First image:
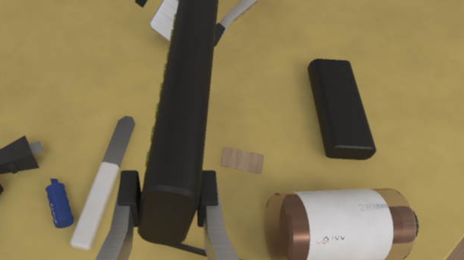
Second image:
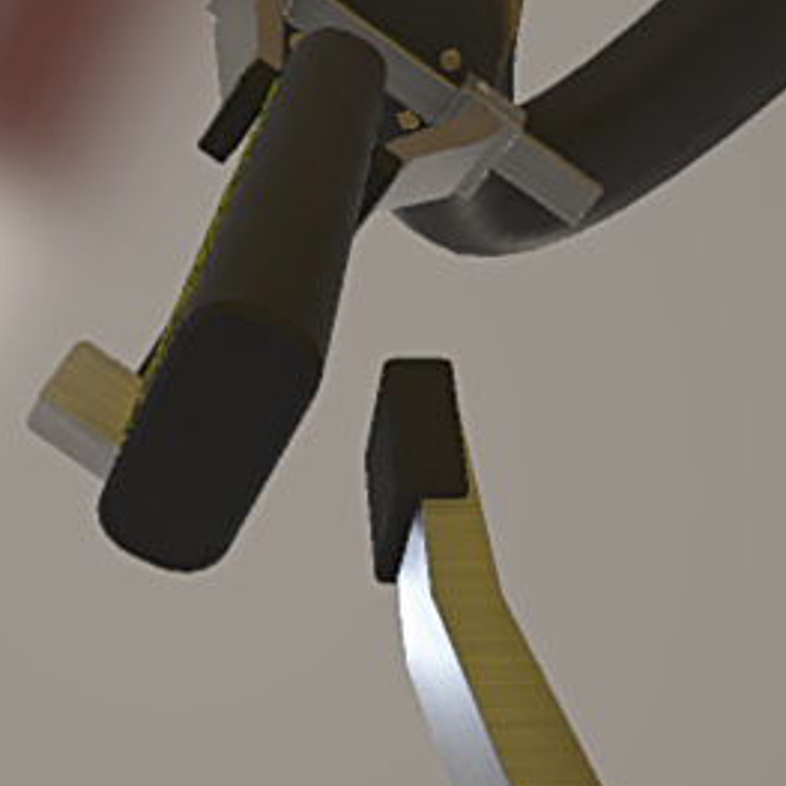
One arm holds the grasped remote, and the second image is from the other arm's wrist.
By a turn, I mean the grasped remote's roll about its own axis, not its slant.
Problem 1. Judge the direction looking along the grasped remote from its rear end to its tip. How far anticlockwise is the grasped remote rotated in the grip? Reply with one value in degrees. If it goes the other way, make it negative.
-8
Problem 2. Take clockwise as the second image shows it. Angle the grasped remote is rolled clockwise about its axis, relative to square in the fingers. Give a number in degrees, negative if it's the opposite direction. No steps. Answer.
-8
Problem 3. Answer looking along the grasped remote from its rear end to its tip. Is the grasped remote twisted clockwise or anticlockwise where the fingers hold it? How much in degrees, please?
8 degrees clockwise
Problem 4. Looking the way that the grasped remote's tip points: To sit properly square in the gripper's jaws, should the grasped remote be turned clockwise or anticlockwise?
anticlockwise
